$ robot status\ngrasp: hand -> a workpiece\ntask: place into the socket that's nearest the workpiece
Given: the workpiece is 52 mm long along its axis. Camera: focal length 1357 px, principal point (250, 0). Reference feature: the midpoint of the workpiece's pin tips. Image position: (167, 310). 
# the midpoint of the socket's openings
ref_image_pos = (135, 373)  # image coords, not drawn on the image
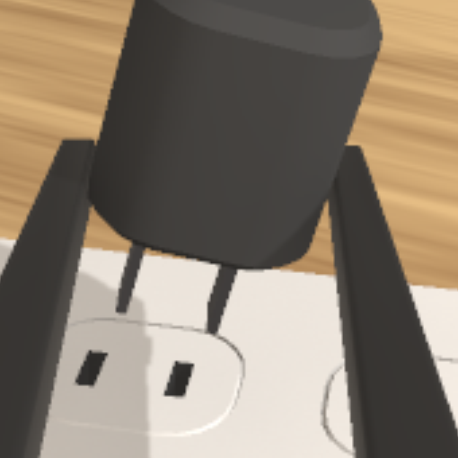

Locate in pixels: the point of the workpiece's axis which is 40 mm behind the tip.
(242, 63)
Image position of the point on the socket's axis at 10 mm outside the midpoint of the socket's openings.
(134, 314)
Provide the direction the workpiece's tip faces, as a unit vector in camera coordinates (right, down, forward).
[-0.26, 0.87, 0.41]
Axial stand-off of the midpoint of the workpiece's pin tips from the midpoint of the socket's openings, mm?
10.0 mm
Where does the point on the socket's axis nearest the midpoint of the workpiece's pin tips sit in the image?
(134, 314)
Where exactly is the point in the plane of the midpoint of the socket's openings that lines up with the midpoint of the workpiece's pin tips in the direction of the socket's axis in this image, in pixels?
(166, 370)
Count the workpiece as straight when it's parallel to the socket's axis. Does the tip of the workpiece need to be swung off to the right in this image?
Yes.
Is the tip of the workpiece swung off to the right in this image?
No.
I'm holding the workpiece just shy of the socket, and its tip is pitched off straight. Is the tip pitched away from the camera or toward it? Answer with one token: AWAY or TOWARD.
AWAY
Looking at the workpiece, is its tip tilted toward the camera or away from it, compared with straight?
away
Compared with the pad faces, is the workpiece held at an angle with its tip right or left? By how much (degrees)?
left, 14°
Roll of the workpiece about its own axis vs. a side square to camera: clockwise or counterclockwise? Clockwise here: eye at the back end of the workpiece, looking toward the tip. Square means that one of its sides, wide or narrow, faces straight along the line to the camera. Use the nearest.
counterclockwise
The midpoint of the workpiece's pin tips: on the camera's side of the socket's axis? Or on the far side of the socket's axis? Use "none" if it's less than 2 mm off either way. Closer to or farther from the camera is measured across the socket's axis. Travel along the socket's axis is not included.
none
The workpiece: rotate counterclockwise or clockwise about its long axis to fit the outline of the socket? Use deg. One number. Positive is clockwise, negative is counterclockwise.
9
